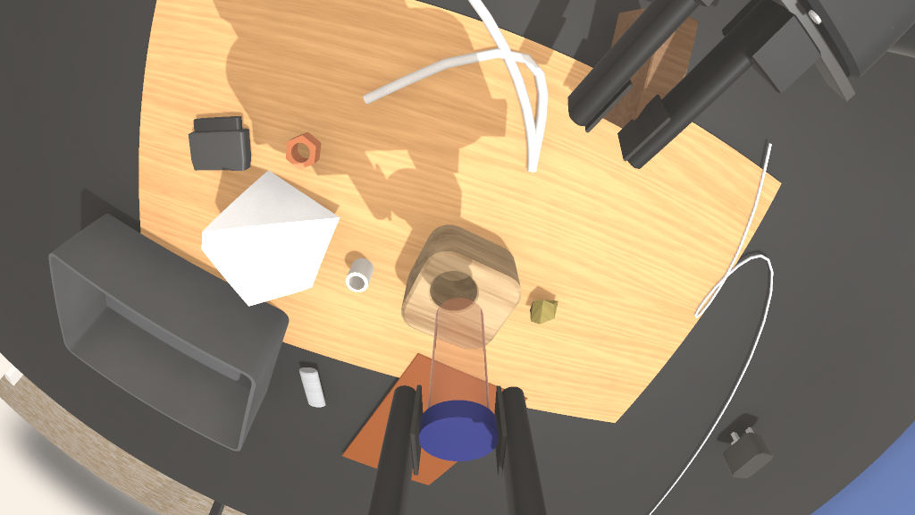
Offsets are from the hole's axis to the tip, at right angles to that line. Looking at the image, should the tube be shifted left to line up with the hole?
Yes

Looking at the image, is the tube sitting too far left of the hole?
No

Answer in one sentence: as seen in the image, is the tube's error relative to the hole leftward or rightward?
Its error is rightward.

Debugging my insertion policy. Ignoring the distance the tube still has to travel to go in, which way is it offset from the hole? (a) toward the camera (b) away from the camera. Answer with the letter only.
a
